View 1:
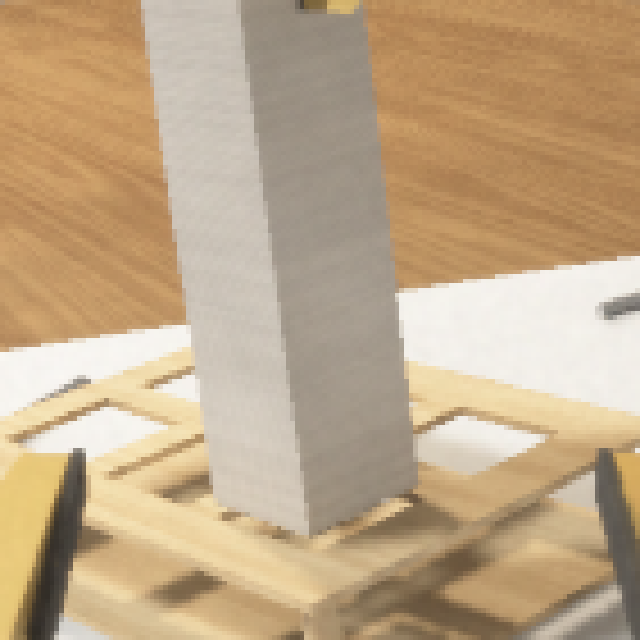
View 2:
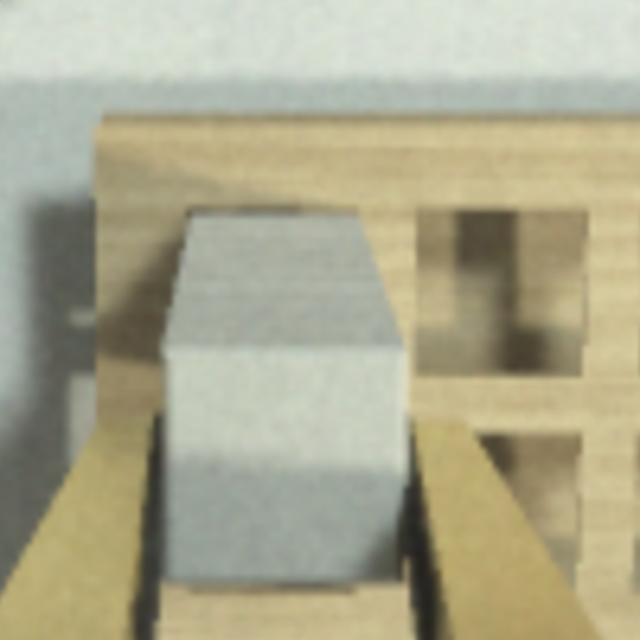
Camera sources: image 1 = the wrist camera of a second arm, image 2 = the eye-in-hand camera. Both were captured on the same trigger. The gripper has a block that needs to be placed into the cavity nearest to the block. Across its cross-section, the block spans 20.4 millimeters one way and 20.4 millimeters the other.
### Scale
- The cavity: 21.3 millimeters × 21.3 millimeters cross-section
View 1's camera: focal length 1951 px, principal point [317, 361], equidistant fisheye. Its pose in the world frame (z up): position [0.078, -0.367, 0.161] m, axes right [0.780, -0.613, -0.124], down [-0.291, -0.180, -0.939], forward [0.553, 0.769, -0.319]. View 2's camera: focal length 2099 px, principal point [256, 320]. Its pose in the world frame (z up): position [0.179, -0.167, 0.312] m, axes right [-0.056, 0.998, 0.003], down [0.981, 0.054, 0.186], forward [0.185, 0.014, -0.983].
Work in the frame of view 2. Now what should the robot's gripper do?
It's lined up and straight, so guide it straight in.
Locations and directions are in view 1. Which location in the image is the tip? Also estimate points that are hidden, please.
[317, 498]
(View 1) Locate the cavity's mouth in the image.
[320, 507]
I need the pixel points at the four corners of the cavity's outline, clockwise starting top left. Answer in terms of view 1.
[214, 517], [326, 466], [427, 497], [313, 552]
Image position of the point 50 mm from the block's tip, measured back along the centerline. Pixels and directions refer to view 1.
[270, 148]
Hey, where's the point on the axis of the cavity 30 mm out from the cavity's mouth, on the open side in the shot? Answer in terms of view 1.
[292, 302]
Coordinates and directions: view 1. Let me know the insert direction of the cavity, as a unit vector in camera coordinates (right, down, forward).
[0.12, 0.94, 0.32]
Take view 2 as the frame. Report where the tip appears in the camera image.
[275, 294]
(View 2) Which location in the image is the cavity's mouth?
[273, 294]
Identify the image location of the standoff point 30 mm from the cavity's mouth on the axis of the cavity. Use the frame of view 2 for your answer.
[276, 341]
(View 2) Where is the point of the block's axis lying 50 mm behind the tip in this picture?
[279, 381]
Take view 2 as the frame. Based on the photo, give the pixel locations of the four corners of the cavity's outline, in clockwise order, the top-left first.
[187, 209], [359, 209], [357, 377], [188, 377]
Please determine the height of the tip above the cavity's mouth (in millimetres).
1.4 mm
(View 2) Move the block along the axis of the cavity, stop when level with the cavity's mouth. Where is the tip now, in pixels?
[274, 292]
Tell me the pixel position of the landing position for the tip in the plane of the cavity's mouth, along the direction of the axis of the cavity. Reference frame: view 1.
[318, 507]
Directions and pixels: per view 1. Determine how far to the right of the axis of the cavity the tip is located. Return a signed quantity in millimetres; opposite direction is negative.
-0.3
